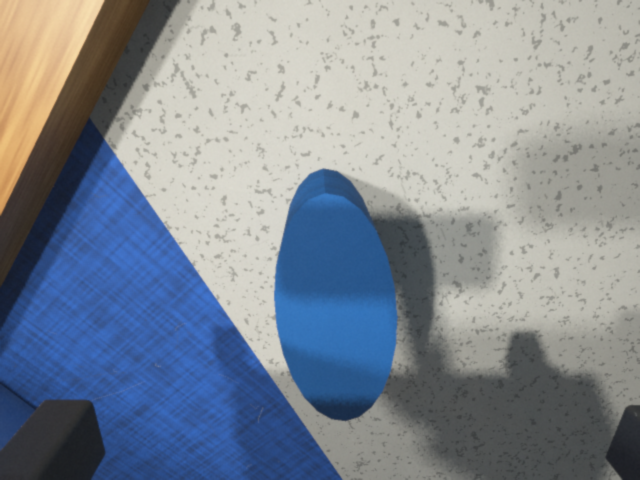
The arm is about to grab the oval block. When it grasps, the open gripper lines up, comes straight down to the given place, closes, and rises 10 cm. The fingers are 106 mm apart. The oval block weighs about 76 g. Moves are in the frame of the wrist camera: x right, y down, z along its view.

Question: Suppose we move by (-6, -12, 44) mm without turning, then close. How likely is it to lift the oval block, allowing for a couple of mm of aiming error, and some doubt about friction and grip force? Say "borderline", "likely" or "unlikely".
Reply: borderline
